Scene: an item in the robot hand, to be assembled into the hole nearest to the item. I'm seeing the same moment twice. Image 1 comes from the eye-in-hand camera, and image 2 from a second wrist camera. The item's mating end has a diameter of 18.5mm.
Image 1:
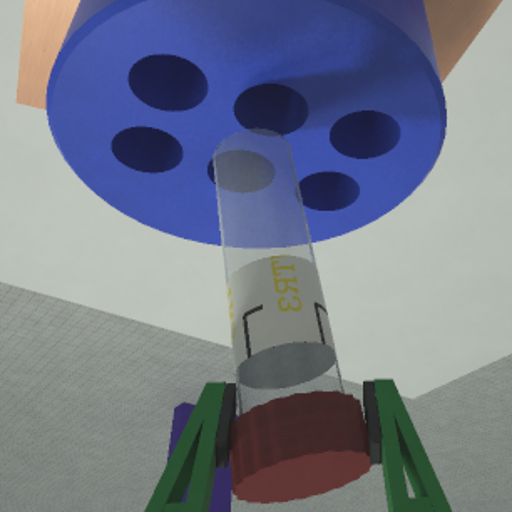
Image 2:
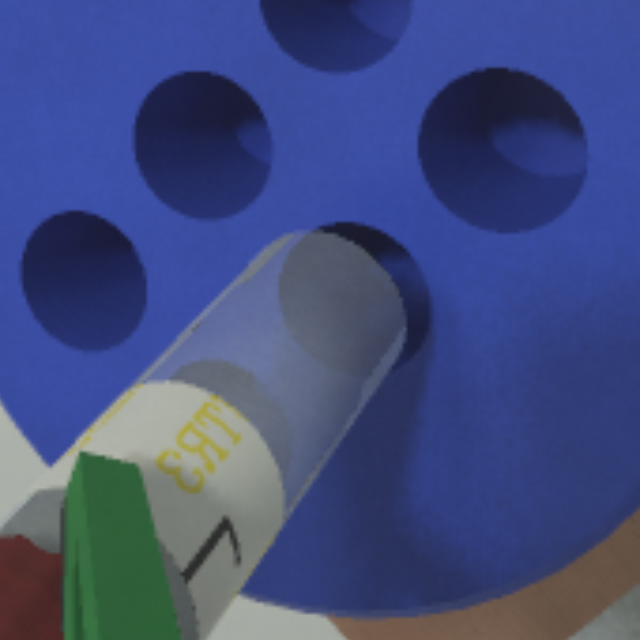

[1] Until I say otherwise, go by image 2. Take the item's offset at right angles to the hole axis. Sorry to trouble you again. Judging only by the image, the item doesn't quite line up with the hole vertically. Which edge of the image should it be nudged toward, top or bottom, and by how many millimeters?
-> Bottom, 4 mm

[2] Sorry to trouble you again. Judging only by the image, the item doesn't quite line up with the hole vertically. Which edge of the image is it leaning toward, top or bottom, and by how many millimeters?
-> Top, 4 mm

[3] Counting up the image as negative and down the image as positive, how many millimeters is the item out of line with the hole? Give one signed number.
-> -4 mm

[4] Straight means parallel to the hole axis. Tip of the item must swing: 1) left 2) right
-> 1

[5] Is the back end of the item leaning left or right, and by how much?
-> Left, 3°

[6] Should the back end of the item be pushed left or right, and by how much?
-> Right, 3°

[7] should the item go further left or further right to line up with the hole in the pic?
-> further left

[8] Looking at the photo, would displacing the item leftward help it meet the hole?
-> Yes

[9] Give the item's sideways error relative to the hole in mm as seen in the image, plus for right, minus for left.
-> +2 mm

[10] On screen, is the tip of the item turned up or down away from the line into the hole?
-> up
